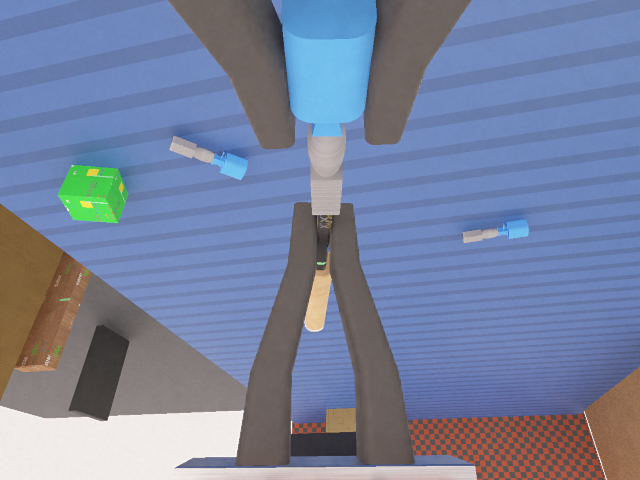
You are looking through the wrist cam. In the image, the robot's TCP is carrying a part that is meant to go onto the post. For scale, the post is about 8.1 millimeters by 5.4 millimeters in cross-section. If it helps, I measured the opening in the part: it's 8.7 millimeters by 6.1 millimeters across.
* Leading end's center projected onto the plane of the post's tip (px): [324, 217]
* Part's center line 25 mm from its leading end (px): [326, 158]
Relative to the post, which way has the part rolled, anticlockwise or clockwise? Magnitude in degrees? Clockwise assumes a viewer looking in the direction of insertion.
0 degrees
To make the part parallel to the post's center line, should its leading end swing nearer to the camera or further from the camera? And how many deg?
5 degrees nearer
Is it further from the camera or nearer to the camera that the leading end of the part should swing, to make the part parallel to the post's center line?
Nearer
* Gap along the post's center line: 11.5 mm
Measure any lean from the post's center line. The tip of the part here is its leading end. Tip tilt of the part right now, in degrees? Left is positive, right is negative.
-2°
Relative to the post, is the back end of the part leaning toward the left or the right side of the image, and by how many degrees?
Toward the left side, 2 degrees
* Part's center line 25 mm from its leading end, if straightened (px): [330, 153]
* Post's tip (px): [324, 214]
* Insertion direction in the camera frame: [-0.04, 0.48, 0.88]
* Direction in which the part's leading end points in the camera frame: [0.01, 0.41, 0.91]
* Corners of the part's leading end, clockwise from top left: [312, 185], [338, 184], [339, 215], [312, 215]
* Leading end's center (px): [325, 200]
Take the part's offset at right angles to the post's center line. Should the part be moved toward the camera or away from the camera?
away from the camera
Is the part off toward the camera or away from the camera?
toward the camera
